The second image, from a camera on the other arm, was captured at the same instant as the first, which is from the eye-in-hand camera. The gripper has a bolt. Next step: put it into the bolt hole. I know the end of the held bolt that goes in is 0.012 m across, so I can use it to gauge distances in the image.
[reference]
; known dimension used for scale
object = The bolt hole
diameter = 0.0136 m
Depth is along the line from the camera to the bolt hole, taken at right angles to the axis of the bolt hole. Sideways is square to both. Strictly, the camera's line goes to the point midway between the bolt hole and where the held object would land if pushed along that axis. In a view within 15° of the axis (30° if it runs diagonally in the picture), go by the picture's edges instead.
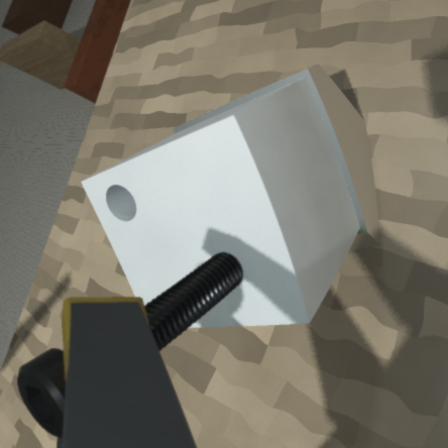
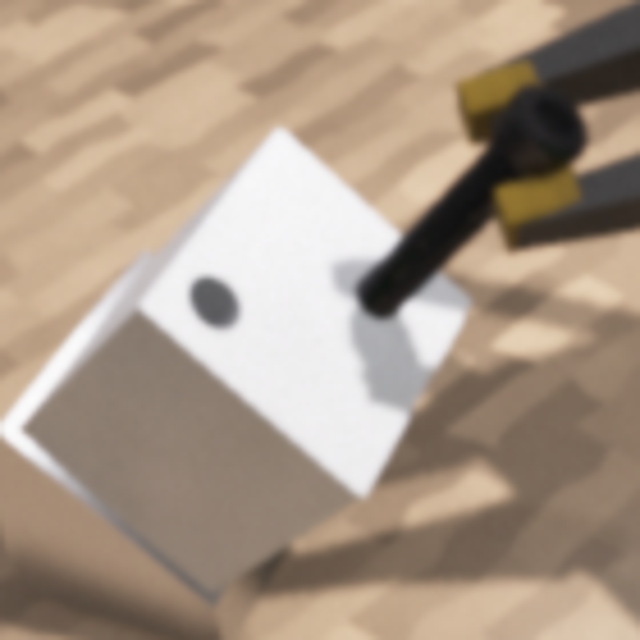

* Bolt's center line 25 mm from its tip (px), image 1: [180, 306]
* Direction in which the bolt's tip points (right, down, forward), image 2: [-0.48, 0.54, 0.69]
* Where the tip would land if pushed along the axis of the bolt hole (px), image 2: [374, 300]
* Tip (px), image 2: [375, 299]
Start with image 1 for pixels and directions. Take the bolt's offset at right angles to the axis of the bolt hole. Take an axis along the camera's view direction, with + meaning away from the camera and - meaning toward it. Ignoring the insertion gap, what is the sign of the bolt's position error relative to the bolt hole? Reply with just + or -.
-
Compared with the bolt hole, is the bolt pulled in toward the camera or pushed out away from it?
Pulled in
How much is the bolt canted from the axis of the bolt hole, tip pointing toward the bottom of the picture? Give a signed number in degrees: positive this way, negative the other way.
5
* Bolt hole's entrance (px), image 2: [215, 302]
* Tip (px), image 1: [227, 269]
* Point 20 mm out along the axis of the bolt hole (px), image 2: [262, 259]
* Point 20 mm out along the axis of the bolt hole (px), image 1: [81, 227]
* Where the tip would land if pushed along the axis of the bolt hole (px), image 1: [228, 268]
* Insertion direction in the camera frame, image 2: [-0.55, 0.50, 0.67]
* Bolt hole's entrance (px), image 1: [120, 203]
